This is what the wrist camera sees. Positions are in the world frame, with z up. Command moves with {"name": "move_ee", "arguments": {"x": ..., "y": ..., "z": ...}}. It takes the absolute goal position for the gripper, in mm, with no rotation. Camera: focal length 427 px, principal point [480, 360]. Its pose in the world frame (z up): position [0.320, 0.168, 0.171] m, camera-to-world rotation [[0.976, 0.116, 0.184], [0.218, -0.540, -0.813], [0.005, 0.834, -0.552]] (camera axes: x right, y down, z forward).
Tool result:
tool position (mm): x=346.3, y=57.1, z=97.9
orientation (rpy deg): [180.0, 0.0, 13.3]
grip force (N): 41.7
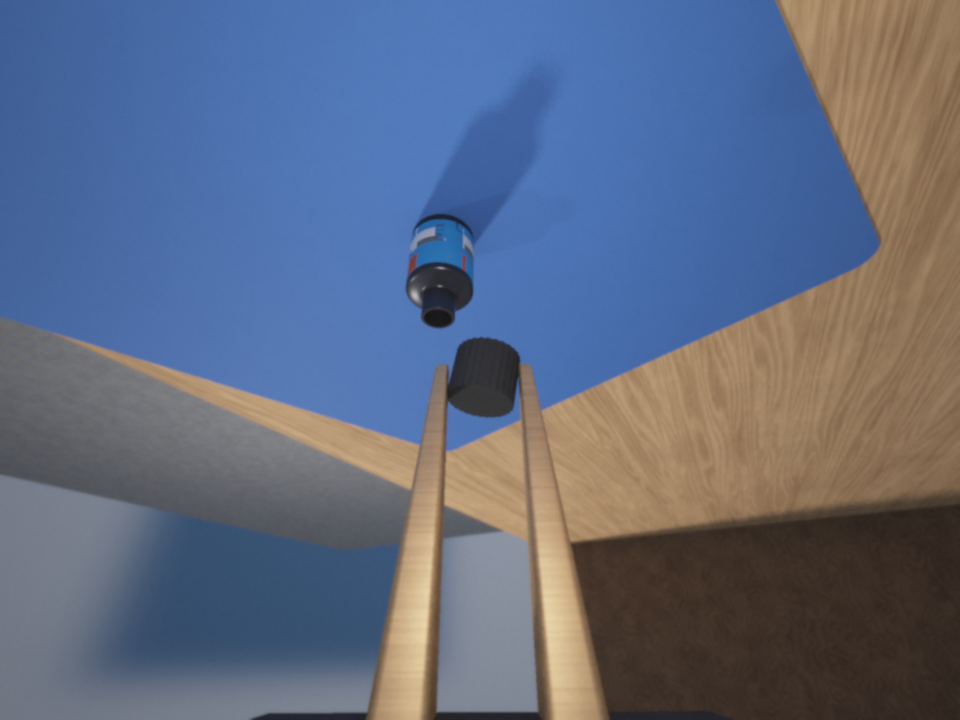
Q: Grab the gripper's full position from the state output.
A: x=346.3, y=57.1, z=97.9
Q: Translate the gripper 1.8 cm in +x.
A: {"name": "move_ee", "arguments": {"x": 364.3, "y": 57.1, "z": 97.9}}
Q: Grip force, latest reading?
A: 41.7 N
